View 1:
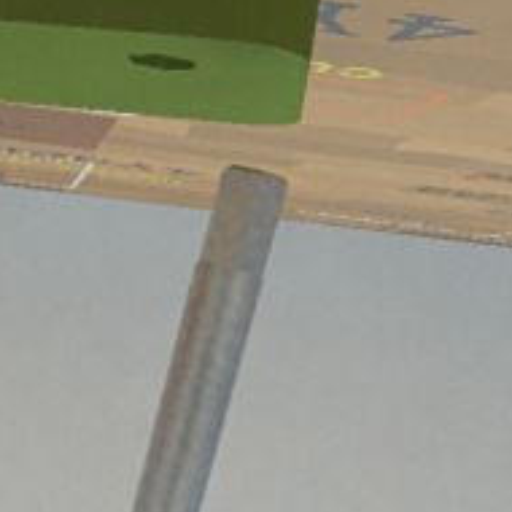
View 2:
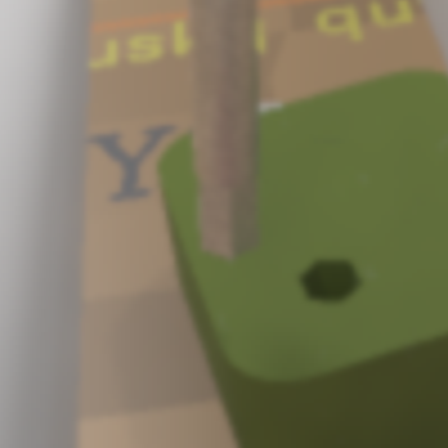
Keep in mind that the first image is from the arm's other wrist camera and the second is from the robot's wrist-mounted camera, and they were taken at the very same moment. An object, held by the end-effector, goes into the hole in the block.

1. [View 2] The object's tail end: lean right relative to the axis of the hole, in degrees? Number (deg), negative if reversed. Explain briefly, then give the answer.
Leading end at [229, 240]
20 mm back along its center line: [225, 90]
If it were straight, that would be at [203, 94]
The difference has a component of 22.7 px right
At about 8.97 px/mm, that's 22.7 / 8.97 = 2.5 mm
Its tail end leans asin(2.5 / 20) = 7° that way, so its leading end points left
=> 7

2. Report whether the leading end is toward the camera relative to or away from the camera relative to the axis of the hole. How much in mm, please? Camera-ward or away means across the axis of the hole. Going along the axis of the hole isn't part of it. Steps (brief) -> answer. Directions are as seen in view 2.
View 2: leading end at [229, 240], hole at [330, 280]
View 1: leading end at [256, 172], hole at [162, 62]
Let g be the gap along the axis, d the offset away from view 2's camera, and s the offset to the right in view 2
s ≈ -10.9 mm
In view 2 it looks 5.6 mm out along the axis: 0.74 g + 0.67 d + 0.03 s = 5.6
In view 1 it looks 9.3 mm out along the axis: 0.98 g + 0.18 d - 0.02 s = 9.3
Solving: g = 9.6 mm, d = -1.7 mm
=> toward, 1.7 mm

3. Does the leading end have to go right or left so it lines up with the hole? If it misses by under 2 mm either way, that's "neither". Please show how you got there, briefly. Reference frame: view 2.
Leading end at [229, 240], hole at [330, 280]
Gap along the axis ≈ 9.6 mm
Pushed straight in, it lands at [241, 305]
Its miss has a component of 91.9 px left
Scale that way ≈ 8.4 px/mm
Offset = 91.9 / 8.4 = 10.9 mm
=> right

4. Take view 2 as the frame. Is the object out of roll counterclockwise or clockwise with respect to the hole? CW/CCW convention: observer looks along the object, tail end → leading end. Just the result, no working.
clockwise

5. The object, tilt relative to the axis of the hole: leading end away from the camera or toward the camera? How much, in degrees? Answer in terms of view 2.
toward, 1°
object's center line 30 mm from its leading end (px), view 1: [181, 451]
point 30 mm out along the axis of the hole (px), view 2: [297, 66]
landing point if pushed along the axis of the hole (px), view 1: [270, 72]
